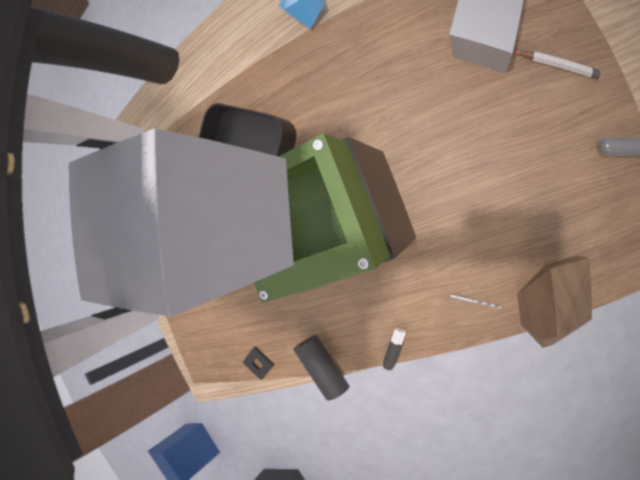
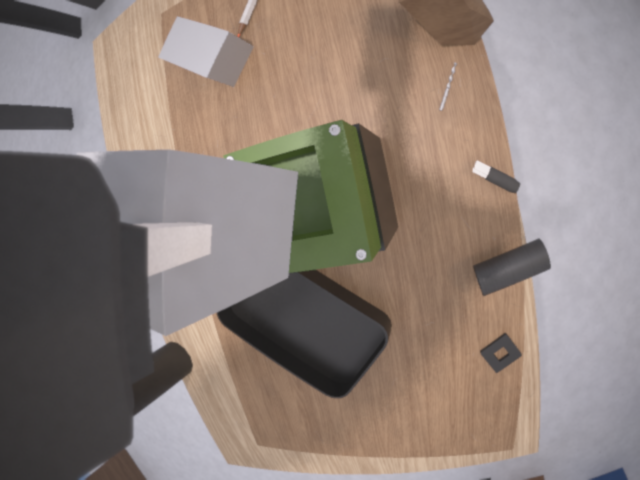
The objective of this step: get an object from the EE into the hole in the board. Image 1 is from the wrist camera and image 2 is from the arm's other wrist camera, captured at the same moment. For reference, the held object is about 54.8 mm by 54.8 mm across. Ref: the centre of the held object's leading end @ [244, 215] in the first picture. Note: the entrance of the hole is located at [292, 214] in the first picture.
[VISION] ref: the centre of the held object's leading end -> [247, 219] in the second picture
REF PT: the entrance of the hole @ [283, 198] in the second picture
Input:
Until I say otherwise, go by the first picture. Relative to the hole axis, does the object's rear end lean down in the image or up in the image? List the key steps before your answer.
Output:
Tip at [244, 215]
50 mm back along its center line: [181, 220]
If it were straight, that would be at [175, 225]
The difference has a component of 3.4 px up in the image
At about 2.35 px/mm, that's 3.4 / 2.35 = 1.4 mm
Its rear end leans asin(1.4 / 50) = 2° that way, so its tip points down in the image
Answer: up

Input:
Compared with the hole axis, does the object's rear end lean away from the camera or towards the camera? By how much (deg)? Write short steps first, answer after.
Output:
Tip at [244, 215]
50 mm back along its center line: [181, 220]
If it were straight, that would be at [175, 225]
The difference has a component of 6.4 px towards the camera
At about 1.5 px/mm, that's 6.4 / 1.5 = 4.3 mm
Its rear end leans asin(4.3 / 50) = 5° that way, so its tip points away from the camera
Answer: towards, 5°

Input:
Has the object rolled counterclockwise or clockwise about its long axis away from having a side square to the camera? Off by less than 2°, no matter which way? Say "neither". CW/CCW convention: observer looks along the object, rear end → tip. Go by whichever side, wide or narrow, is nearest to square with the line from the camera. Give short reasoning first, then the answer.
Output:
Across its tip, its midline runs from [241, 165] to [249, 265]
Square to the camera, that would run from [241, 165] to [249, 265]
So it's rolled about 0°
Answer: neither

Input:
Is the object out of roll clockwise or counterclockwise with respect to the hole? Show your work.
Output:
Across its tip, its midline runs from [241, 165] to [249, 265]
Matched to the hole, that would run from [229, 170] to [261, 262]
So it's rolled about 17° clockwise
Answer: clockwise

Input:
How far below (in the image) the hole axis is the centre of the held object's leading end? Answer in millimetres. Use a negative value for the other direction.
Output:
-3.9

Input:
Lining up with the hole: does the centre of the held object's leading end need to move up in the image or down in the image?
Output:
down

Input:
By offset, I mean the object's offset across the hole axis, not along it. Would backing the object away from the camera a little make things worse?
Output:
Yes

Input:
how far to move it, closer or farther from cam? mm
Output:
closer, 8.3 mm
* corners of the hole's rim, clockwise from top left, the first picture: [245, 191], [314, 155], [347, 242], [273, 269]
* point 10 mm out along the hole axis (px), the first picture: [284, 216]
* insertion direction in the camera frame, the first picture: [0.41, -0.13, 0.90]
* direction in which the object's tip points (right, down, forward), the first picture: [0.34, -0.09, 0.94]
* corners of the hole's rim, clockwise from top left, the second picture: [237, 166], [314, 144], [333, 233], [256, 247]
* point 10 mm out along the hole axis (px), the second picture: [276, 199]
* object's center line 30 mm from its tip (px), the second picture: [213, 222]
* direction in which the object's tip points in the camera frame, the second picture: [0.34, -0.09, 0.94]
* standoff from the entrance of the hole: 38.2 mm
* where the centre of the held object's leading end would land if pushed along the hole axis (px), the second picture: [277, 210]
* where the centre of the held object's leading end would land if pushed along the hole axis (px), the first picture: [280, 210]
